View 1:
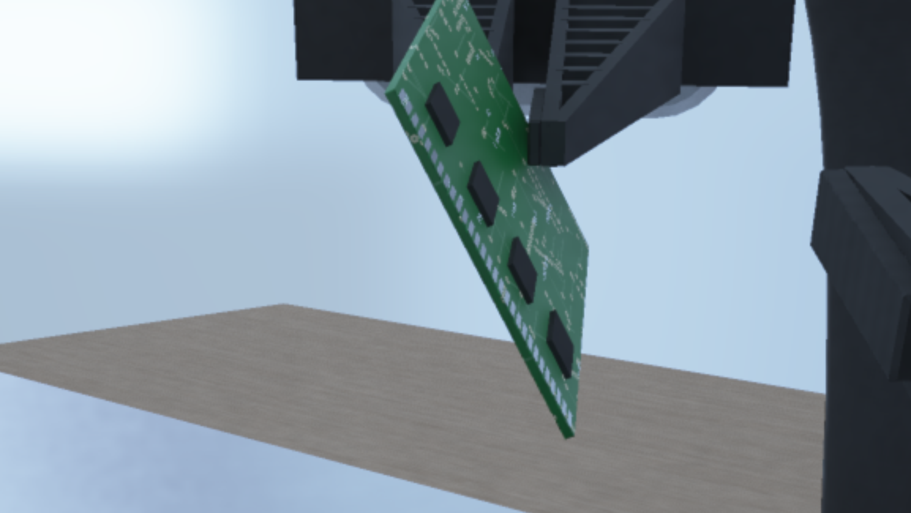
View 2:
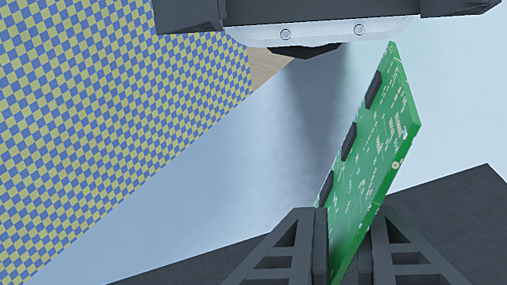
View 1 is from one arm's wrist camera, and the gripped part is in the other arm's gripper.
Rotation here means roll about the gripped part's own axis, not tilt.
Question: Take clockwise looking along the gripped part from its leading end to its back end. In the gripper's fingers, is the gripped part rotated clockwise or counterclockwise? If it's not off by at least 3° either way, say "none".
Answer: counterclockwise
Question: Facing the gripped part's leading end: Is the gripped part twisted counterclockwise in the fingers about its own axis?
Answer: yes
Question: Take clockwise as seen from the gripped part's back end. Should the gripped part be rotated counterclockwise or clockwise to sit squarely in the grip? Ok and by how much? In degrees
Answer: counterclockwise, 26°
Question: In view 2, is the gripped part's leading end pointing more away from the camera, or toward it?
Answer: away
